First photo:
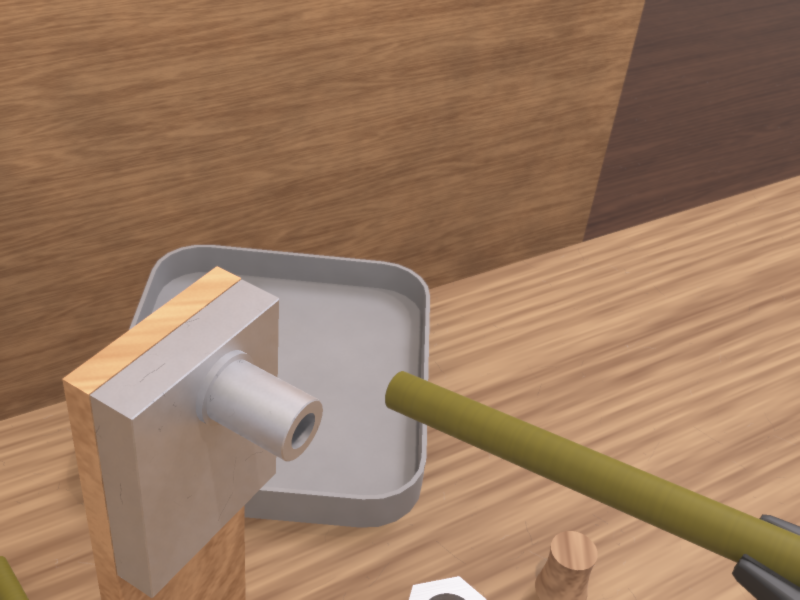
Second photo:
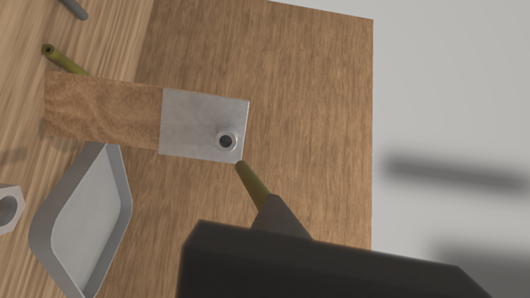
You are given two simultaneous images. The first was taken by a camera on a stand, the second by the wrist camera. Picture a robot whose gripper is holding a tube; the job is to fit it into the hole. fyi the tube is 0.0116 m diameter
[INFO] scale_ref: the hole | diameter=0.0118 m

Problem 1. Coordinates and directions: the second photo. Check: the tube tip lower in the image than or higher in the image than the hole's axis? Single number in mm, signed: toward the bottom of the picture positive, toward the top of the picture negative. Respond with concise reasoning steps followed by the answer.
Tip at (241, 166), hole at (225, 141)
Gap along the axis ≈ 20.9 mm
Pushed straight in, it lands at (242, 160)
Its miss has a component of 19.5 px toward the bottom of the picture
Scale that way ≈ 1.07 px/mm
Offset = 19.5 / 1.07 = 18.2 mm
Answer: 18.2
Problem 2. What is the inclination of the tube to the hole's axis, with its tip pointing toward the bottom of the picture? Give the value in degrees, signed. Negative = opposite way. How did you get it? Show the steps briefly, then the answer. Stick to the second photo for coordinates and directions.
Tip at (241, 166)
50 mm back along its center line: (252, 183)
If it were straight, that would be at (240, 186)
The difference has a component of 3.0 px toward the top of the picture
At about 1.4 px/mm, that's 3.0 / 1.4 = 2.1 mm
Its tail end leans asin(2.1 / 50) = 2° that way, so its tip points toward the bottom of the picture
Answer: 2
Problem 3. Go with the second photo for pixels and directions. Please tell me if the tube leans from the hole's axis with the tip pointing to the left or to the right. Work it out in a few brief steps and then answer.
Tip at (241, 166)
50 mm back along its center line: (252, 183)
If it were straight, that would be at (240, 186)
The difference has a component of 12.6 px to the right
At about 1.47 px/mm, that's 12.6 / 1.47 = 8.6 mm
Its tail end leans asin(8.6 / 50) = 10° that way, so its tip points to the left
Answer: left
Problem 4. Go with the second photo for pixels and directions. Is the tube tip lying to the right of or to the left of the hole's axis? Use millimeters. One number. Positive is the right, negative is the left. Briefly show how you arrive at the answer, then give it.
Tip at (241, 166), hole at (225, 141)
Gap along the axis ≈ 20.9 mm
Pushed straight in, it lands at (242, 160)
Its miss has a component of 16.0 px to the right
Scale that way ≈ 1.1 px/mm
Offset = 16.0 / 1.1 = 14.5 mm
Answer: 14.5
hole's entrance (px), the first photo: (303, 430)
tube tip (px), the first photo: (396, 389)
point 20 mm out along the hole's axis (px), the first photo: (359, 461)
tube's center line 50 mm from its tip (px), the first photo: (551, 456)
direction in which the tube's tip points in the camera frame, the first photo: [-0.81, -0.30, 0.50]
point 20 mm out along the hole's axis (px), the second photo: (223, 145)
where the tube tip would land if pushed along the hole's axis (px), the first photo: (337, 359)
